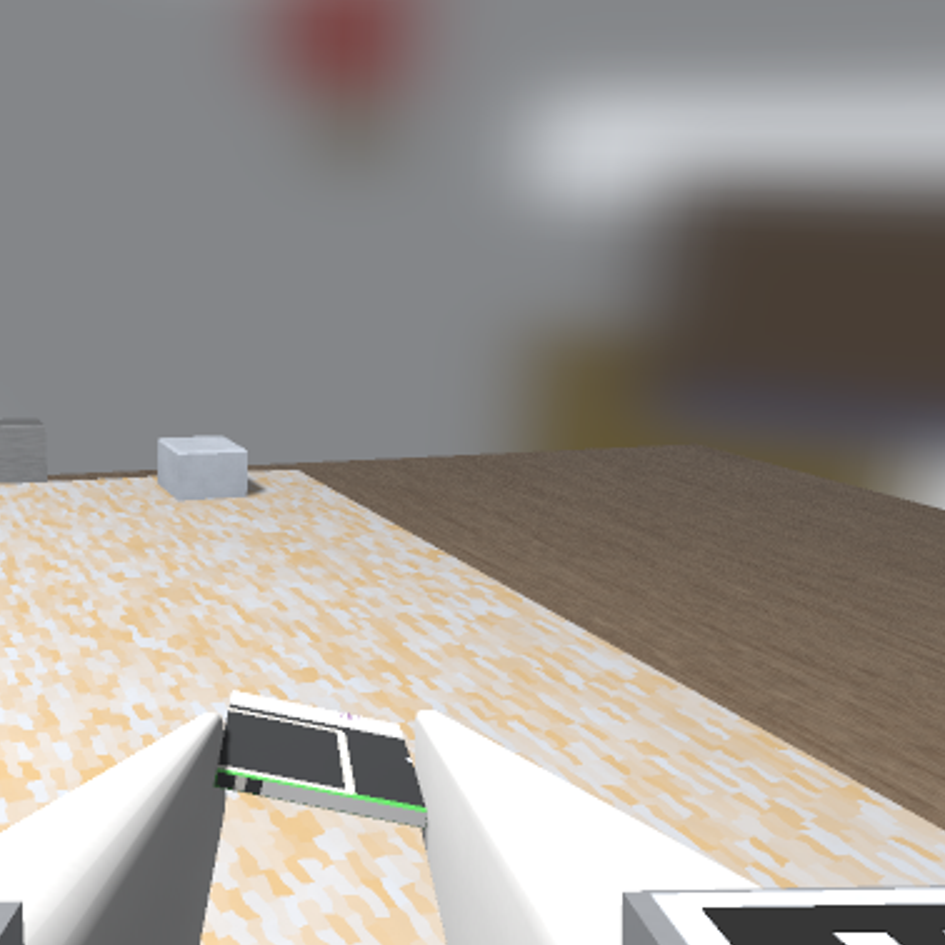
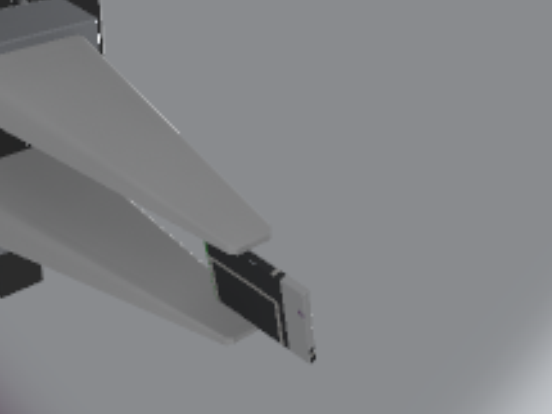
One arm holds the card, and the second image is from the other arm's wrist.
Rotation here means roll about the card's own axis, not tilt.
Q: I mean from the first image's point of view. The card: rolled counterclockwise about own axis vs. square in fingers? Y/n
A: No
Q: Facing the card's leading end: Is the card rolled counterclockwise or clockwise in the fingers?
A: Counterclockwise
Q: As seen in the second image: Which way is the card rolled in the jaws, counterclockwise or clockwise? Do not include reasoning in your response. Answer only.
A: Counterclockwise
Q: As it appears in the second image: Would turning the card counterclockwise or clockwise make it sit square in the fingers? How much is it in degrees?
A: 13° clockwise
